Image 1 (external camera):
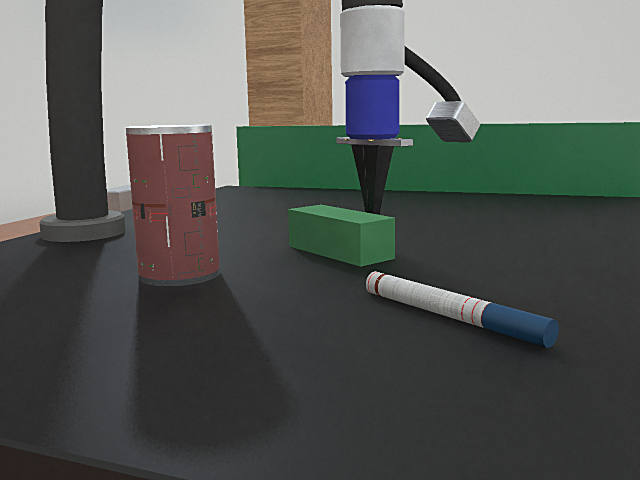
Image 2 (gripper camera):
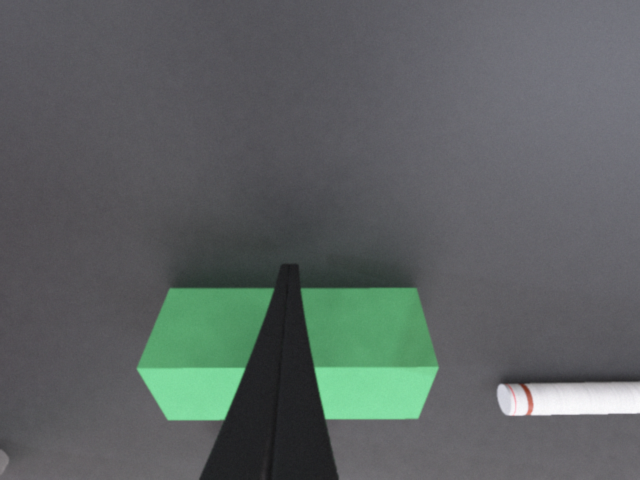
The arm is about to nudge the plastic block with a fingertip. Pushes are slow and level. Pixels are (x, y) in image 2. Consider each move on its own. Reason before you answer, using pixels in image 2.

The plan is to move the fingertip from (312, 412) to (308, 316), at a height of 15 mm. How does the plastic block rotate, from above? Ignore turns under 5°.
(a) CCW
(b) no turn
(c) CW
Center of mass: (293, 353)
Looking along the push, its line passes 7 mm right of the center of mass.
Pushing on the right turns it counterclockwise.
Answer: a

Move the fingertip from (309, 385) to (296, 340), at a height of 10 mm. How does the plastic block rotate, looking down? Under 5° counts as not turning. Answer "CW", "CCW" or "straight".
Center of mass: (293, 353)
The line of the push goes through the center of mass.
That leaves almost no lever to turn it.
Answer: straight

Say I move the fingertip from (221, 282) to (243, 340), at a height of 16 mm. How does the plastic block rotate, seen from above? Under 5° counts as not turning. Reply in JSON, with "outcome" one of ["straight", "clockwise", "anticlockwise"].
Center of mass: (293, 353)
Looking along the push, its line passes 20 mm right of the center of mass.
Pushing on the right turns it counterclockwise.
Answer: {"outcome": "anticlockwise"}

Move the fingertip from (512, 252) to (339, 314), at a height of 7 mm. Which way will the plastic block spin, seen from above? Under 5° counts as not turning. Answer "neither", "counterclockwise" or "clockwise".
Center of mass: (293, 353)
The line of the push goes through the center of mass.
The fingertip meets that side 60° from head-on, so it slides along it, and the force ends up left of the center of mass.
That turns it clockwise.
Answer: clockwise

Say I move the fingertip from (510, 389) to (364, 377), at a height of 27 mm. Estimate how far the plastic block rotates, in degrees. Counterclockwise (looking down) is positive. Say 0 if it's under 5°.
Center of mass: (293, 353)
Looking along the push, its line passes 1 mm left of the center of mass.
That leaves almost no lever to turn it.
Answer: 0

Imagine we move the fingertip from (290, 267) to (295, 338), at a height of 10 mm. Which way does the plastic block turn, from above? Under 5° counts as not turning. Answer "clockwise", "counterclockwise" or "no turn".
Center of mass: (293, 353)
The line of the push goes through the center of mass.
That leaves almost no lever to turn it.
Answer: no turn
